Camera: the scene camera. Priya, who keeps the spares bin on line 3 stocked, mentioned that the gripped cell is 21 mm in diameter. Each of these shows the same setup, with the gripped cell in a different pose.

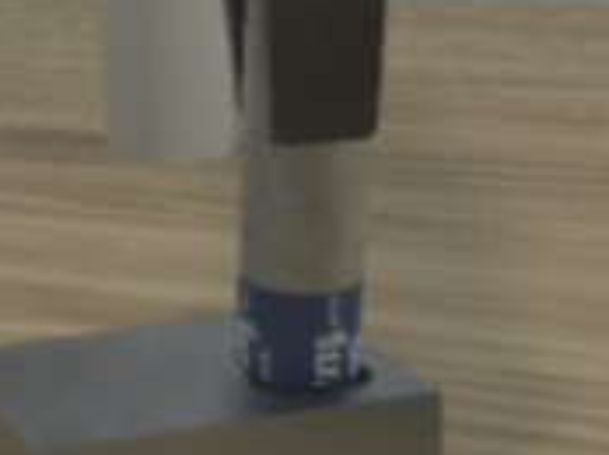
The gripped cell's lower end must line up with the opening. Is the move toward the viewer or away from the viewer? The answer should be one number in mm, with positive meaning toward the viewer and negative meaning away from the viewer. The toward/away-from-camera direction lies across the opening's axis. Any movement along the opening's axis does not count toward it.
3
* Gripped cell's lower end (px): (296, 361)
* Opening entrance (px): (309, 375)

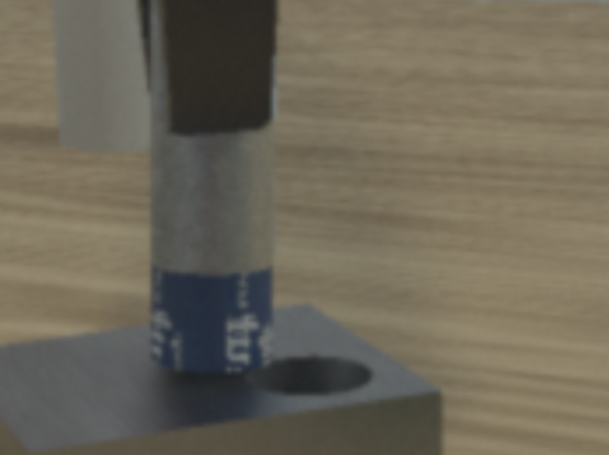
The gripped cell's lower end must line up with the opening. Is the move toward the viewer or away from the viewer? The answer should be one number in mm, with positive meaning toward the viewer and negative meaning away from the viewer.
7
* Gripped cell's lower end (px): (211, 359)
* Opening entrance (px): (309, 375)

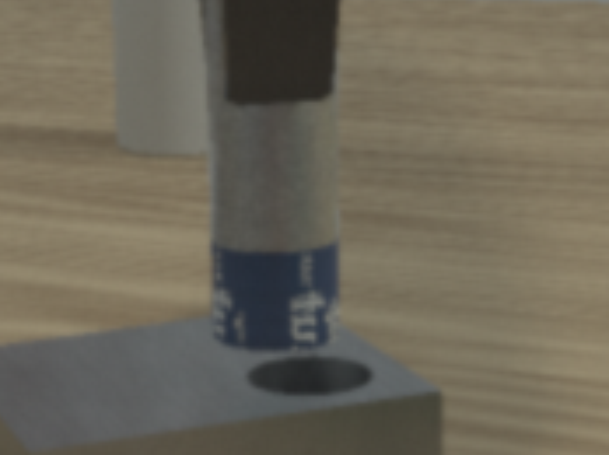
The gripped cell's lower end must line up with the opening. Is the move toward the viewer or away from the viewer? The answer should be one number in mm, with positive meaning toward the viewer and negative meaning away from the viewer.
-3
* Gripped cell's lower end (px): (276, 334)
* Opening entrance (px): (309, 375)

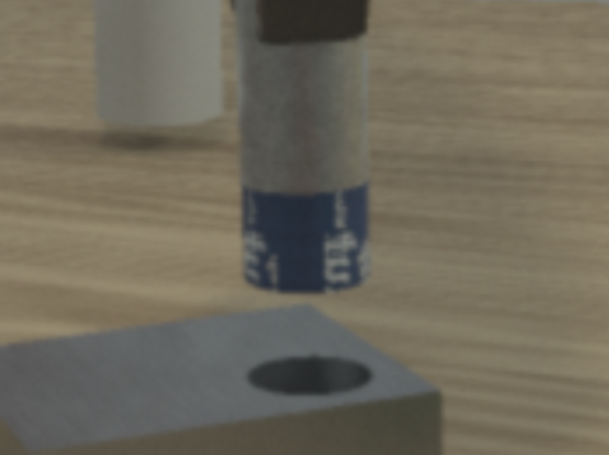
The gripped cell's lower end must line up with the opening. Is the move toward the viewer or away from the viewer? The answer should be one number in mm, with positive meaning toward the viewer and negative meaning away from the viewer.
0
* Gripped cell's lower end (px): (307, 278)
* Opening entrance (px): (309, 375)

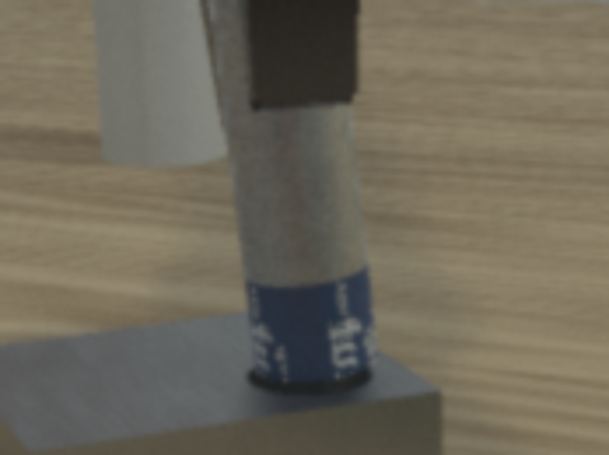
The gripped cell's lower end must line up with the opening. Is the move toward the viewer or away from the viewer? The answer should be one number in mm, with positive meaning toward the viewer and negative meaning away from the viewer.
4
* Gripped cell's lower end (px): (316, 361)
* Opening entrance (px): (309, 375)

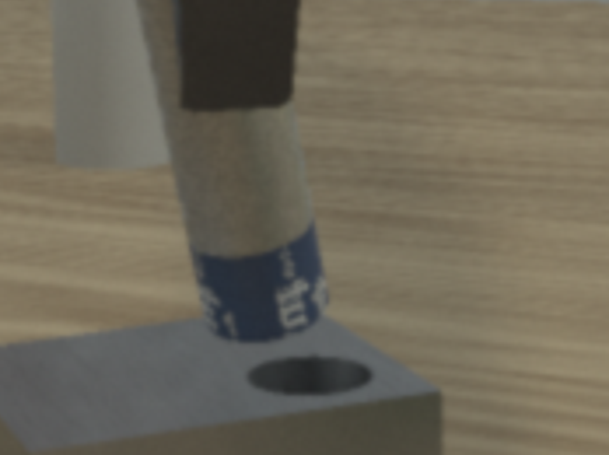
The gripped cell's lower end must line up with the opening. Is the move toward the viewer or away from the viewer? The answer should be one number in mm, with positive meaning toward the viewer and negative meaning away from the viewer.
-1
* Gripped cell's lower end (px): (266, 310)
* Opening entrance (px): (309, 375)

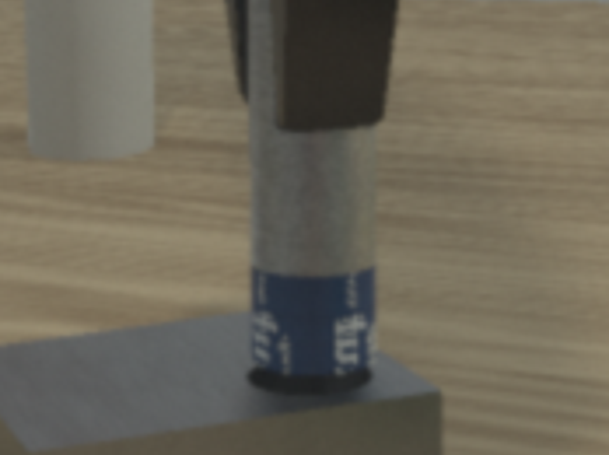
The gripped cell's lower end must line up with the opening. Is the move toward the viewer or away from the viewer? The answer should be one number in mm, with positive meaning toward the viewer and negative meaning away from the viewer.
2
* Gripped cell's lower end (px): (313, 358)
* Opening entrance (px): (309, 375)

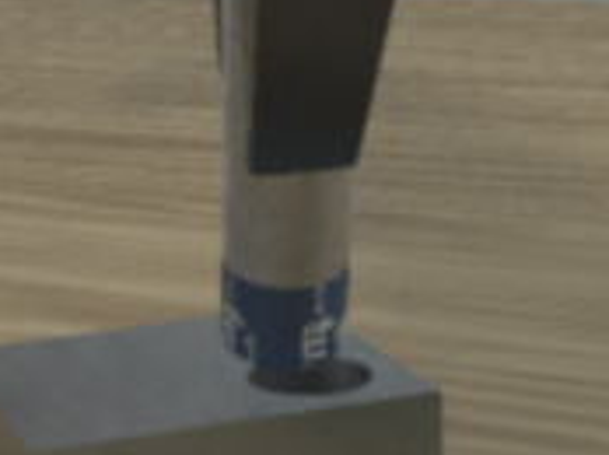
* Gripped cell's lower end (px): (283, 332)
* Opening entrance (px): (309, 375)
